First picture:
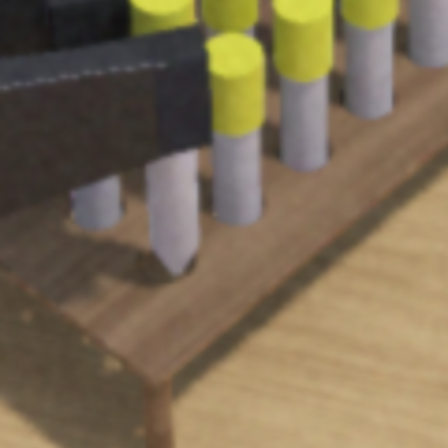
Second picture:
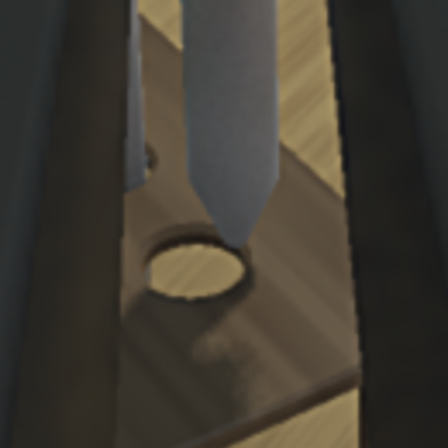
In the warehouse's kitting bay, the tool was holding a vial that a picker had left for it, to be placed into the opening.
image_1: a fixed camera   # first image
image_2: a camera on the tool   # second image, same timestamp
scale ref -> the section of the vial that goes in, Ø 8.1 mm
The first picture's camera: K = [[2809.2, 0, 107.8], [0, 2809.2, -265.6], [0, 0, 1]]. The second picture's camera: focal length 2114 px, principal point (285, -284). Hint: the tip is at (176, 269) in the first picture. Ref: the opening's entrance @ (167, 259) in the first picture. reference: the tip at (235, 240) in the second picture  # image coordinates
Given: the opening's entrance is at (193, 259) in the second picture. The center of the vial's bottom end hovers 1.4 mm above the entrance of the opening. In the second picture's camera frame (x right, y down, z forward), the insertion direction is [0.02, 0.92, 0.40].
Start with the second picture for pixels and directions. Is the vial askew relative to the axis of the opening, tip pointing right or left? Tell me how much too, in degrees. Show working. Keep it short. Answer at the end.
Tip at (235, 240)
20 mm back along its center line: (229, 46)
If it were straight, that would be at (229, 46)
The difference has a component of 0.0 px right
At about 11.84 px/mm, that's 0.0 / 11.84 = 0.0 mm
Its top leans asin(0.0 / 20) = 0° that way
Answer: 0°
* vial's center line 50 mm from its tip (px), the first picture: (165, 55)
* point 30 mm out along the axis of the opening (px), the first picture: (160, 135)
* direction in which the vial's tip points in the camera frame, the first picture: [0.05, 0.78, 0.62]
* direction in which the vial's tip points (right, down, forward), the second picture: [0.02, 0.92, 0.40]
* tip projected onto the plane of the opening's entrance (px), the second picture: (236, 253)
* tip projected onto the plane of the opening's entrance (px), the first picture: (176, 275)

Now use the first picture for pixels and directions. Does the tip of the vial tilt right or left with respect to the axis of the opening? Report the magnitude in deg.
0°
